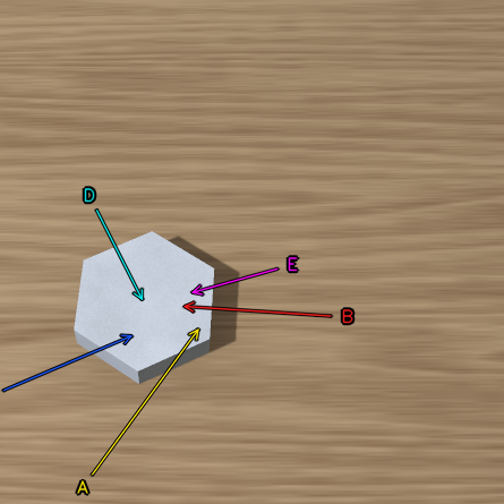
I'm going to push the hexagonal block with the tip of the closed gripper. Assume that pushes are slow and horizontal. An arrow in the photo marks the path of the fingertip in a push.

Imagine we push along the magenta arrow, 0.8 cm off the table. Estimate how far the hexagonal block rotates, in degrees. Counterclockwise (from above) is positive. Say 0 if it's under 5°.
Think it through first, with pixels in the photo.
The push goes from [277, 268] to [192, 292].
In the photo, it goes mostly left.
The center of mass is at [145, 306].
The push's line passes through the center of mass.
Pushing left, through the center of mass, slides it with almost no turn.
Answer: 0
